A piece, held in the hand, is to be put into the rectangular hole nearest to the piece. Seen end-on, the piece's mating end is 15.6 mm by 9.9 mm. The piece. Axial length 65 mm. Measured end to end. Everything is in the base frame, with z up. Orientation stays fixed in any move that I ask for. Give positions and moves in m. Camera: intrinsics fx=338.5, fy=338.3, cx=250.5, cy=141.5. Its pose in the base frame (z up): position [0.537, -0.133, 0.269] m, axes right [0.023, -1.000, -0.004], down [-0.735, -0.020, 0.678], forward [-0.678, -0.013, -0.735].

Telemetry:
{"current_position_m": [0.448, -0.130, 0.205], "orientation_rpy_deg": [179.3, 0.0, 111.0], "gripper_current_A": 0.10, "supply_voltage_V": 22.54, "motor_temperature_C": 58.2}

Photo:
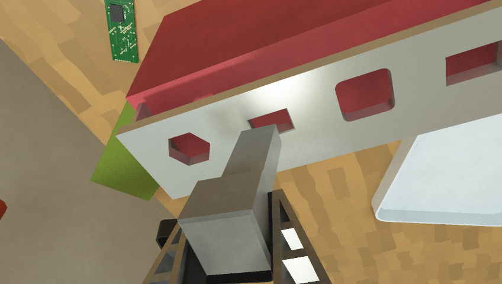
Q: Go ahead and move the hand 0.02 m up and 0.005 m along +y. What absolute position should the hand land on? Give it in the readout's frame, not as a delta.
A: [0.448, -0.125, 0.225]
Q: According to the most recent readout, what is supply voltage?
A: 22.54 V
